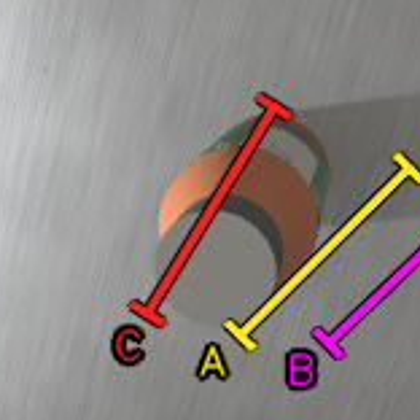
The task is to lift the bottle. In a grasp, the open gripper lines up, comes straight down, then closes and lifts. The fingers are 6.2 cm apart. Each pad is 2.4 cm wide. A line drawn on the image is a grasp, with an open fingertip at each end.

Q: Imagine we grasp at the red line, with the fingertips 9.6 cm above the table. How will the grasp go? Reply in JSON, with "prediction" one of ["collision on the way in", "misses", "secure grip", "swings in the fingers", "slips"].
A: {"prediction": "secure grip"}
